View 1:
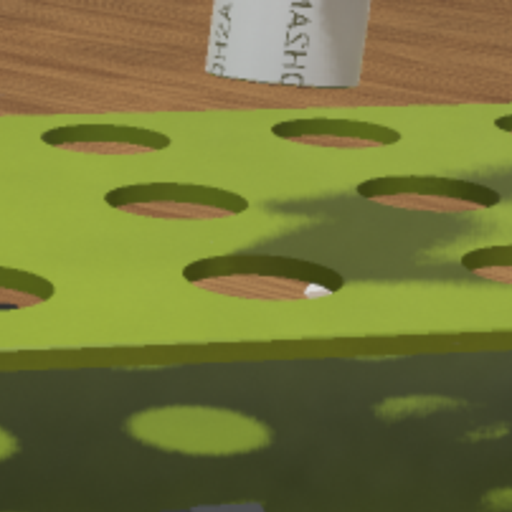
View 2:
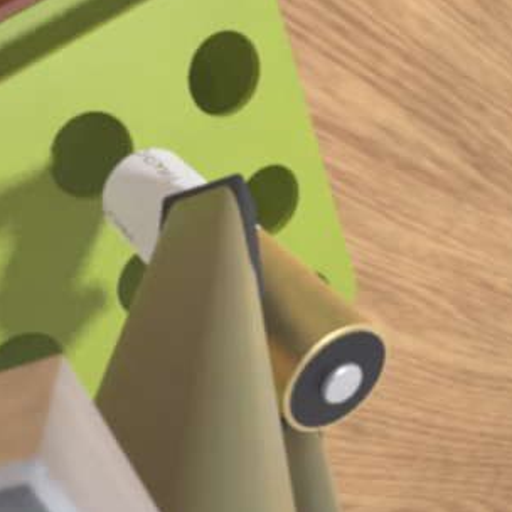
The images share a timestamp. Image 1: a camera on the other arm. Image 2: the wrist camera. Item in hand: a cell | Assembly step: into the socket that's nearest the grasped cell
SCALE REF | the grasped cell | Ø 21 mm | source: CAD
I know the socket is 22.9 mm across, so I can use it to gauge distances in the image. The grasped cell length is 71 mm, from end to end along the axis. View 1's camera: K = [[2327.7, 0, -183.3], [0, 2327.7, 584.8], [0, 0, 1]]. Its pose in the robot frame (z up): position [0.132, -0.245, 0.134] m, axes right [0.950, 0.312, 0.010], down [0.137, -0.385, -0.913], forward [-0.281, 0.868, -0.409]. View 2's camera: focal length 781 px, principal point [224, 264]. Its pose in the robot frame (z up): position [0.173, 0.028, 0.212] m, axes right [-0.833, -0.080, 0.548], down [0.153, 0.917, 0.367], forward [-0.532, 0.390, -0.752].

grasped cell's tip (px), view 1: [281, 80]
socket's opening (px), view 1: [262, 276]
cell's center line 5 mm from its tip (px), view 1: [286, 43]
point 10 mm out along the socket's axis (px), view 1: [269, 208]
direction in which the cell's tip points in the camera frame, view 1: [-0.08, 0.95, 0.29]
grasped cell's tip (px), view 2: [145, 191]
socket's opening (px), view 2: [92, 156]
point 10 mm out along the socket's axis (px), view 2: [110, 167]
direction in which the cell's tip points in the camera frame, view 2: [-0.51, -0.49, 0.71]
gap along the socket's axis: 27.9 mm
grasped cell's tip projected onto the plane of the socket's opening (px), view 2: [92, 158]
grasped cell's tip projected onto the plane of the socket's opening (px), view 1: [263, 275]

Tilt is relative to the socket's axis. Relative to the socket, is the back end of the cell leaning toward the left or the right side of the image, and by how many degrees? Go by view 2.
Toward the left side, 2 degrees

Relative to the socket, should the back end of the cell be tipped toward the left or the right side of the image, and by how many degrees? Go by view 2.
Toward the right side, 2 degrees

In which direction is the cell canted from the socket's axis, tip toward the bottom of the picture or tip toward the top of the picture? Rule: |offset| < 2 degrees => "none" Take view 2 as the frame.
up

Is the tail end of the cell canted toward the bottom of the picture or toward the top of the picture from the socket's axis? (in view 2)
down
